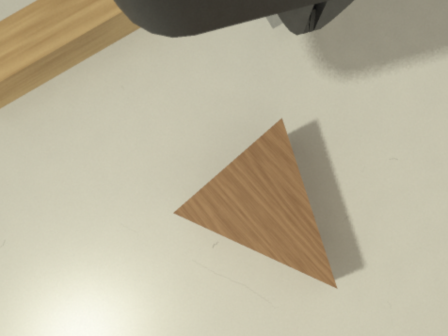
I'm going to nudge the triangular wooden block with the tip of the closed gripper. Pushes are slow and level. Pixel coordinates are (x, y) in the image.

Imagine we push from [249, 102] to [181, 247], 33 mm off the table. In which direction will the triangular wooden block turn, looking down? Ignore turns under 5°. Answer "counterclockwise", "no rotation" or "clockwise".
counterclockwise
